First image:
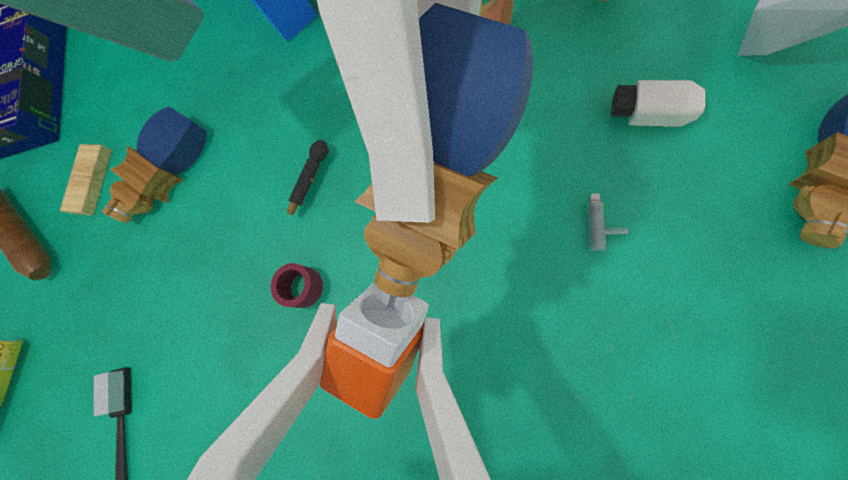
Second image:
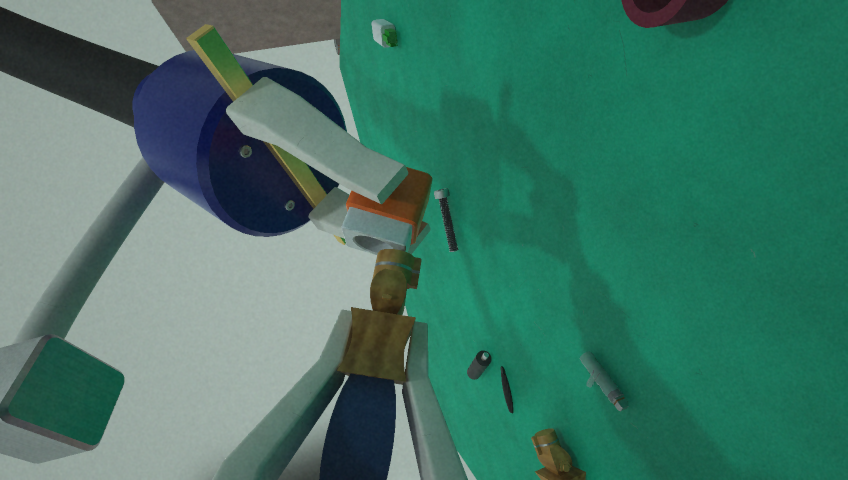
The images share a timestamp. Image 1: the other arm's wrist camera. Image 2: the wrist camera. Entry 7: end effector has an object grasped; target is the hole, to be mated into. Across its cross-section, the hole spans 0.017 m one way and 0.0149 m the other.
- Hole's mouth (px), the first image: (387, 308)
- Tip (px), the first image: (394, 285)
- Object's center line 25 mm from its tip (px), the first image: (420, 210)
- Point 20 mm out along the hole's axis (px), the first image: (403, 250)
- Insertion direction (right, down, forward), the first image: [-0.26, 0.84, 0.48]
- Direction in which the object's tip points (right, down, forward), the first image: [-0.31, 0.88, 0.36]
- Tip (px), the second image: (396, 255)
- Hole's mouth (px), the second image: (374, 246)
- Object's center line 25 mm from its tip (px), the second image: (383, 328)
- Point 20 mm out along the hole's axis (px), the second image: (354, 300)
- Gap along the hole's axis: 1.9 mm
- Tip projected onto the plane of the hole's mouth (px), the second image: (398, 250)
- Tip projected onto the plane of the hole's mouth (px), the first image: (393, 290)
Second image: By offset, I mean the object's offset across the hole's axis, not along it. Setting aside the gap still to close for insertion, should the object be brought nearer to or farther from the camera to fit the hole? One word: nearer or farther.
farther
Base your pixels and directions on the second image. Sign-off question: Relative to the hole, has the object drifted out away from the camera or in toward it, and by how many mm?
In toward the camera, 3.7 mm
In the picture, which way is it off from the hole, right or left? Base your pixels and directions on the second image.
right
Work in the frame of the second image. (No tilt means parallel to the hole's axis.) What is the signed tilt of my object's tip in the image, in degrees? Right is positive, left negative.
-8°
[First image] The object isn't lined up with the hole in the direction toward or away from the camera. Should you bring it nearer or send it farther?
Nearer
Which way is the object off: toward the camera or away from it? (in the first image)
Away from the camera, 9.1 mm.
